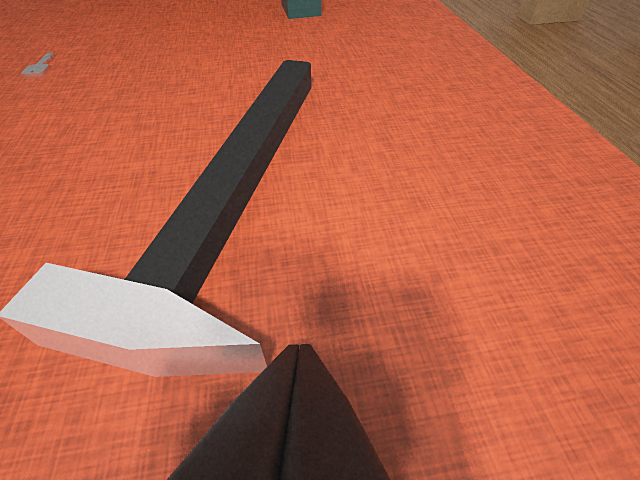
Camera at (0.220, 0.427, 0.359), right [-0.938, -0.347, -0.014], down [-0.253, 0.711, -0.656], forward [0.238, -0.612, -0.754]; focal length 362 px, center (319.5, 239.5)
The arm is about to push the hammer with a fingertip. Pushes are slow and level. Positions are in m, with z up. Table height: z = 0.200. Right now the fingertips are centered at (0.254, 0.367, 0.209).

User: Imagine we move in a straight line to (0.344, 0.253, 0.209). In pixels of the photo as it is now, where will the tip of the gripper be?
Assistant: (241, 157)

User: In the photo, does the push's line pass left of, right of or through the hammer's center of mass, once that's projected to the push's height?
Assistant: Right of it

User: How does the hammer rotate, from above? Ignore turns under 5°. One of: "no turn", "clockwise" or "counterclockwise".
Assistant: counterclockwise

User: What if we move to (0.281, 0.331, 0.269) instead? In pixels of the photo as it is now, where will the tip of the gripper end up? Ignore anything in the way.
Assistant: (262, 178)

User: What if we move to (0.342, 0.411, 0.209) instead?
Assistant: (64, 376)
